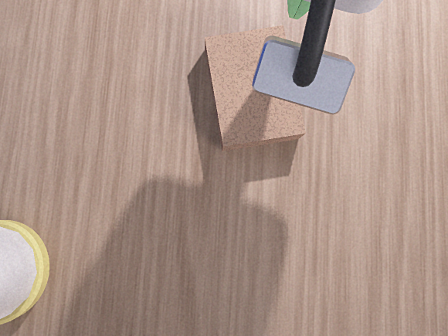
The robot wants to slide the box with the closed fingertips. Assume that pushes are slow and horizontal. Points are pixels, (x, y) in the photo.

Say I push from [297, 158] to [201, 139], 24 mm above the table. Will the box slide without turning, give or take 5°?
No

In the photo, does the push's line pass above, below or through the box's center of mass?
Below it

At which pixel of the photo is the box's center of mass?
[252, 88]

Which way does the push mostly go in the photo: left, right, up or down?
left
